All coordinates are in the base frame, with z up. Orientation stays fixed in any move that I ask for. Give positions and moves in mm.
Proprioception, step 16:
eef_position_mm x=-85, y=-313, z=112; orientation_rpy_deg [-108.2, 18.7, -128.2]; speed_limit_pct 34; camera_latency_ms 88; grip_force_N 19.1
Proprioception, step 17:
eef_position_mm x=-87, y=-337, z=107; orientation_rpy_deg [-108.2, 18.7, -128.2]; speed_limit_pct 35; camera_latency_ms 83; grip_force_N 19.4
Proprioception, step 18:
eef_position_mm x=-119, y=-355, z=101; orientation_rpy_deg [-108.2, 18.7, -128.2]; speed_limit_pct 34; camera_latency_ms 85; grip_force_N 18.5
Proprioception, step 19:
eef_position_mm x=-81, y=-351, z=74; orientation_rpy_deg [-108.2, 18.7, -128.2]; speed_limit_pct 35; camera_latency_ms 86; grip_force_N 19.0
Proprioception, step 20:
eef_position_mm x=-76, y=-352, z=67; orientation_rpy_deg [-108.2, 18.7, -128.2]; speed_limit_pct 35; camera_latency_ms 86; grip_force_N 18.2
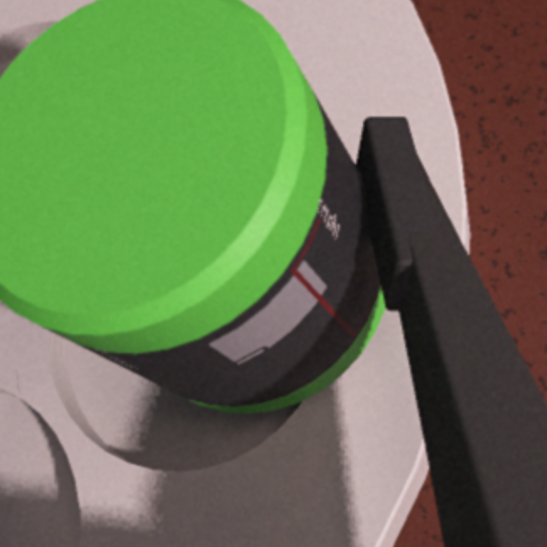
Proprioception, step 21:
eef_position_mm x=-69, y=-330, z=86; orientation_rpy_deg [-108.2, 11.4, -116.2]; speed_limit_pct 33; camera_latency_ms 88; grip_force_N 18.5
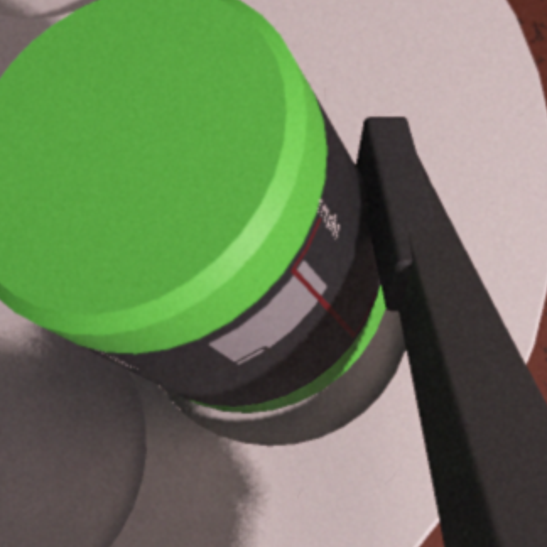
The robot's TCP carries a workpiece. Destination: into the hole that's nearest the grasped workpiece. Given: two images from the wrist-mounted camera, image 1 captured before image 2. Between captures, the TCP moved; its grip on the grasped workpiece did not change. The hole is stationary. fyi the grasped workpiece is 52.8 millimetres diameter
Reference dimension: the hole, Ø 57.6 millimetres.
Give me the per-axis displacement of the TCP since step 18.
x=50, y=25, z=-15
